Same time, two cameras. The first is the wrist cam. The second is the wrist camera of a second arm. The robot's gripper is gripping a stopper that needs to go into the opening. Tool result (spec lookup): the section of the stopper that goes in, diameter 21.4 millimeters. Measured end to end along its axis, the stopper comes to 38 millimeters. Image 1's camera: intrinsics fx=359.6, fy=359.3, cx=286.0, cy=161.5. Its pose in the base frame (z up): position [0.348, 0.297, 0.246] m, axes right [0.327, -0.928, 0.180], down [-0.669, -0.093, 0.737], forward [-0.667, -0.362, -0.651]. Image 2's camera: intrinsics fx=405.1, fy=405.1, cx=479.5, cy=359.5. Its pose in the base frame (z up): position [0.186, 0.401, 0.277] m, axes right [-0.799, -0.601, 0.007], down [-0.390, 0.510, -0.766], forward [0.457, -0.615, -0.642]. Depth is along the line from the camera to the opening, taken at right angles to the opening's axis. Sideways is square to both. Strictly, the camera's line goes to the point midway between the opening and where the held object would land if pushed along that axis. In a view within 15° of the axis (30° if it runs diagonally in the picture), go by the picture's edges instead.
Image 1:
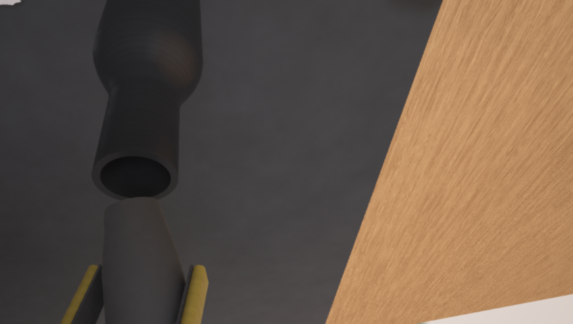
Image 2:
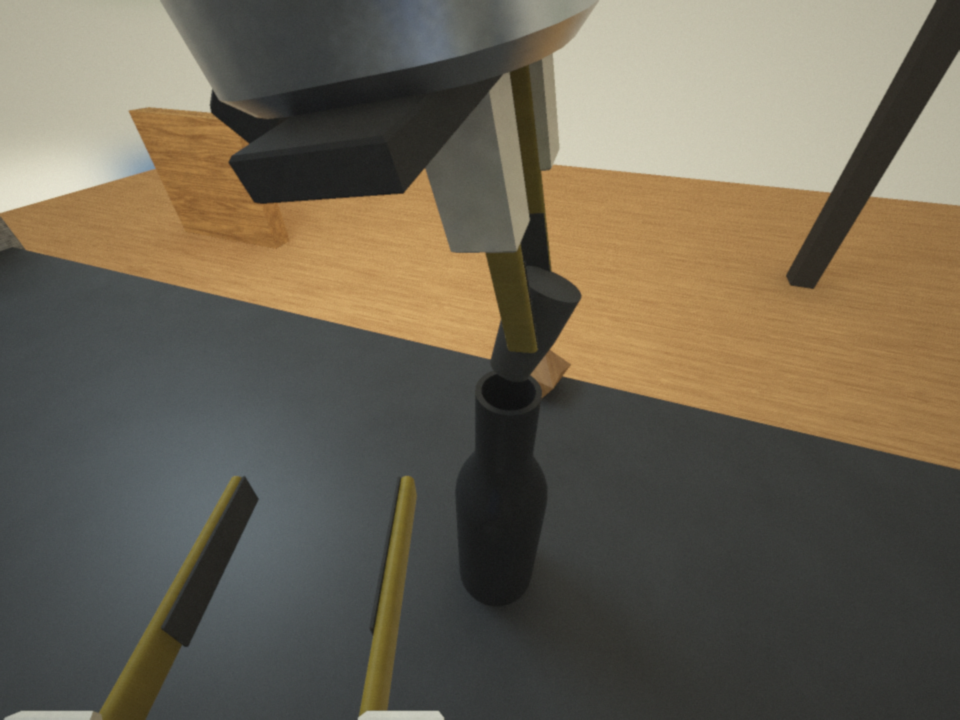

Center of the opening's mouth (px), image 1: [136, 178]
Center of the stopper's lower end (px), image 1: [132, 208]
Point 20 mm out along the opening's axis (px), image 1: [130, 229]
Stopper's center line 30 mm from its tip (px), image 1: [148, 305]
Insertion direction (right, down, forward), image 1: [-0.18, -0.74, 0.65]
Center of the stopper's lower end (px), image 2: [509, 367]
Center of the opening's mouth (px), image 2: [508, 390]
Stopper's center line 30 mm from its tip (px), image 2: [541, 302]
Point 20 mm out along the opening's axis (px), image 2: [511, 352]
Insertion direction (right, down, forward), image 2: [-0.01, 0.77, 0.64]
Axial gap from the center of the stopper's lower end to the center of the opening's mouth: 12.2 mm
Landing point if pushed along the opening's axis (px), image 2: [508, 390]
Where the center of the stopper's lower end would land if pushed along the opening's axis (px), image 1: [136, 178]

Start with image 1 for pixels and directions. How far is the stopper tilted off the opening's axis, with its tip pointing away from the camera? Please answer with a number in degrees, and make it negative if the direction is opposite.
-13

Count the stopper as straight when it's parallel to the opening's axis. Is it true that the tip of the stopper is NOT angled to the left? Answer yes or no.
no

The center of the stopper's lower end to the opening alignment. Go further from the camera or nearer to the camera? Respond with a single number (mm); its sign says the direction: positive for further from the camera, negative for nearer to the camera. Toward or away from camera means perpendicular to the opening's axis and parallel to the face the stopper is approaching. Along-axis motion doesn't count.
0.2

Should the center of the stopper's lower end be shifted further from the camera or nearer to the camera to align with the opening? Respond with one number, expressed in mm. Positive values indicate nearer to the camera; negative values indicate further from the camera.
-0.2
